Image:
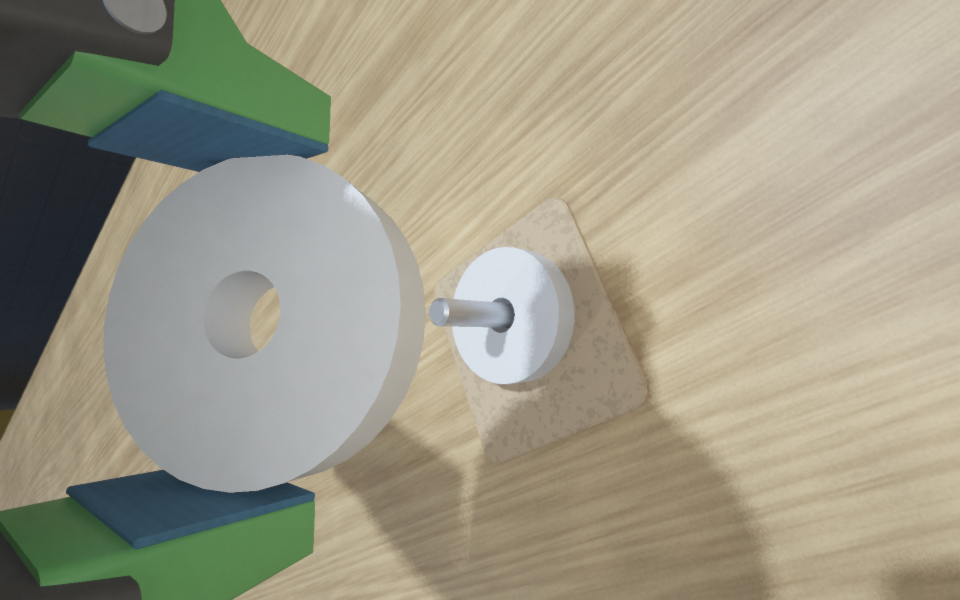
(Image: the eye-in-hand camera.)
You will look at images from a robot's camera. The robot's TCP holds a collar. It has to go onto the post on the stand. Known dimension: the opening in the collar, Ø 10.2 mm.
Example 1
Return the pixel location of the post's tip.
[436, 311]
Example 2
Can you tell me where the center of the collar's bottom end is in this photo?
[283, 322]
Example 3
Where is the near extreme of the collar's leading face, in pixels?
[424, 338]
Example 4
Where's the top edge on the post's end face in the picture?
[436, 301]
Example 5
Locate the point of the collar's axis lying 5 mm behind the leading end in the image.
[259, 317]
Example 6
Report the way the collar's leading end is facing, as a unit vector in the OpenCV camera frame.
[0.24, 0.16, 0.96]
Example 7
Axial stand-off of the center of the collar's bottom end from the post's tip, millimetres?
56.7 mm
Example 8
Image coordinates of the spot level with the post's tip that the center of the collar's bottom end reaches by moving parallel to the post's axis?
[535, 328]
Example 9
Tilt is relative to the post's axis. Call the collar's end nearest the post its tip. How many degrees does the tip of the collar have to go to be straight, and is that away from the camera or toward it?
26.9°, toward the camera
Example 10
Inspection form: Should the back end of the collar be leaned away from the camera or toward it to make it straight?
The back end should be leaned 26.9° away from the camera.
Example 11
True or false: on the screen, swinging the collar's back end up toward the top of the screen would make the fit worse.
True
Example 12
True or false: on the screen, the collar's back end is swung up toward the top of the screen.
True
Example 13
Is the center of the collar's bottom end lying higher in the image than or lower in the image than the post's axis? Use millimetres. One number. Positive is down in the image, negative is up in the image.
2.8
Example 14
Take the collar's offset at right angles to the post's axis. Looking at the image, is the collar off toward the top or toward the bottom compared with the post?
It's off toward the bottom of the image.
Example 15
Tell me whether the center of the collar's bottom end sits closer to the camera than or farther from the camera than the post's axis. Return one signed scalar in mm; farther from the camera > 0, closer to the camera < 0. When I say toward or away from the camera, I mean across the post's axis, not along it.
-30.4
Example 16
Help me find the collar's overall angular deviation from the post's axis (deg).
27.7 degrees
